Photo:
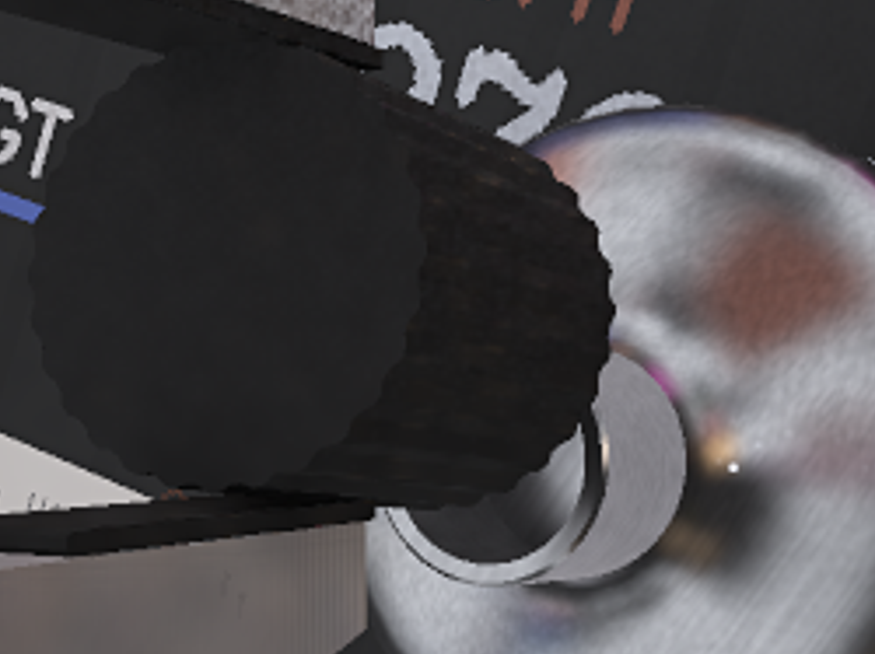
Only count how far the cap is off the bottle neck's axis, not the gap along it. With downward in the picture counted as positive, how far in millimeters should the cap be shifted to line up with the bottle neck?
+7.5 mm
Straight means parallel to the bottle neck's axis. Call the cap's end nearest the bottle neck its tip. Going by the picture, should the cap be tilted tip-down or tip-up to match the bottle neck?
tip-up
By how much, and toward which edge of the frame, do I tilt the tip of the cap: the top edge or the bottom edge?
3° toward the top edge
